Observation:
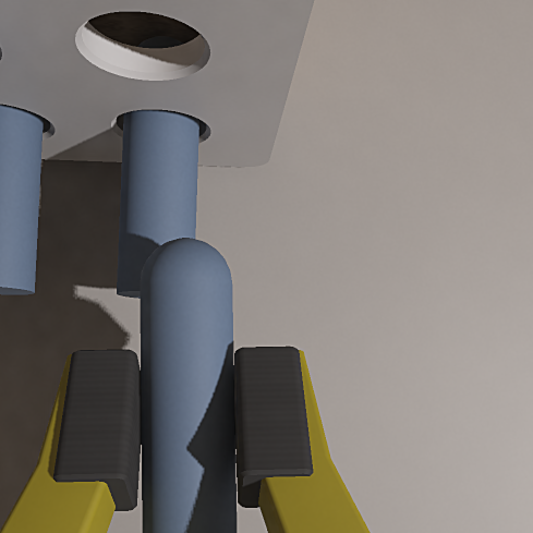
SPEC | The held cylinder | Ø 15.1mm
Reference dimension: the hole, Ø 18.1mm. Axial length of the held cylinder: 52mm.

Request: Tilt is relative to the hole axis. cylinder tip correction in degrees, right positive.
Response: 3

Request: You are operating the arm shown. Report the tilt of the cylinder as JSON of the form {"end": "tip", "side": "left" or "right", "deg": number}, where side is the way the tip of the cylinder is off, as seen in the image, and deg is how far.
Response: {"end": "tip", "side": "left", "deg": 3}

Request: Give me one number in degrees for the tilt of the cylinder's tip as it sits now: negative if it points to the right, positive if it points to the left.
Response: +3°

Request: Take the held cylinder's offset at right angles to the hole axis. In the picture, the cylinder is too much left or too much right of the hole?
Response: Too much right

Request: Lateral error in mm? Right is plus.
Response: 8 mm

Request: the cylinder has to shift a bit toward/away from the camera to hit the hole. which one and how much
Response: toward, 10 mm
